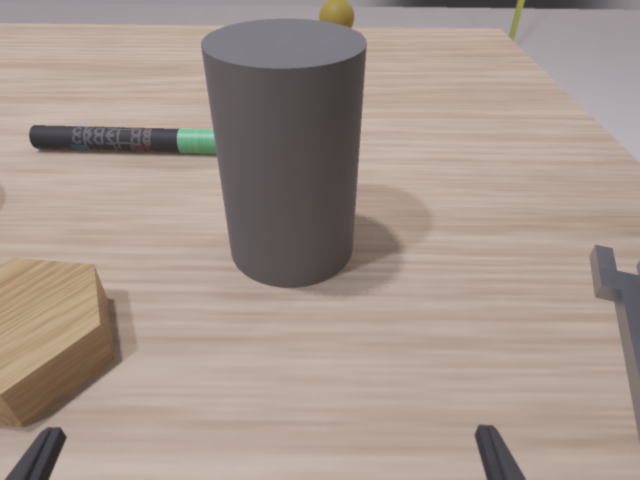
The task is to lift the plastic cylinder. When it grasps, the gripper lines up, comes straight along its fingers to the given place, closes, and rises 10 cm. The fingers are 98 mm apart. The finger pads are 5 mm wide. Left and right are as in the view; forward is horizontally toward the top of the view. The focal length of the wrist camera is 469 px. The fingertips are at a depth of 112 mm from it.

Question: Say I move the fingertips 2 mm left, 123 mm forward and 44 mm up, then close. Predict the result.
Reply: It's held firmly, and lifts cleanly.

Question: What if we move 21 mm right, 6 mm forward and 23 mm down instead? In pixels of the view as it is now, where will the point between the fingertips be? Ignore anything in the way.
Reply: (352, 452)

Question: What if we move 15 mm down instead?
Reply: (274, 459)

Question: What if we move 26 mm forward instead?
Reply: (278, 344)

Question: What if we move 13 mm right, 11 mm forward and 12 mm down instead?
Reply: (323, 414)
